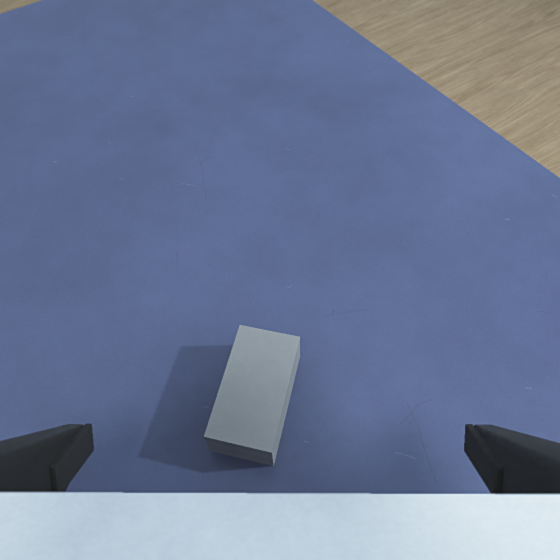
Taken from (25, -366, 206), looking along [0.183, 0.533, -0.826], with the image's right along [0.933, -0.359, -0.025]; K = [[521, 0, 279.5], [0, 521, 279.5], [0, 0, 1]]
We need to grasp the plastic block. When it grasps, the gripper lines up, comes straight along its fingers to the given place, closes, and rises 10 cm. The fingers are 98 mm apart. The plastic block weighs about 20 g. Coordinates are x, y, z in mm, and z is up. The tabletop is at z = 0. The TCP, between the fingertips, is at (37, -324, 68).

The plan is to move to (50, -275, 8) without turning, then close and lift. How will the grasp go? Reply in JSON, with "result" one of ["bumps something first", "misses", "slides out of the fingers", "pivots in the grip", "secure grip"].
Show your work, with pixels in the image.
Open fingertips: (150, 360) and (386, 359)
Their height above the table: 8 mm
Way in: clear.
The fingers overlap it by 18 mm from their tips.
Width at the pads: 29 mm
Once gripped, the pads press on it head-on.
Weight: about 20 g
Center of mass: (256, 393)
The pads can hold that.
Answer: {"result": "secure grip"}

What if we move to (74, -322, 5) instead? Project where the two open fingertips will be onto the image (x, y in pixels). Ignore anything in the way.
(241, 447) and (500, 447)

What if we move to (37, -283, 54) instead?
(86, 333) and (382, 332)

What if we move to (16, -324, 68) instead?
(11, 466) and (390, 467)

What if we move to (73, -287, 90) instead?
(174, 243) and (524, 240)

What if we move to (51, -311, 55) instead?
(147, 394) and (469, 394)

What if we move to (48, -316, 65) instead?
(129, 399) and (475, 399)
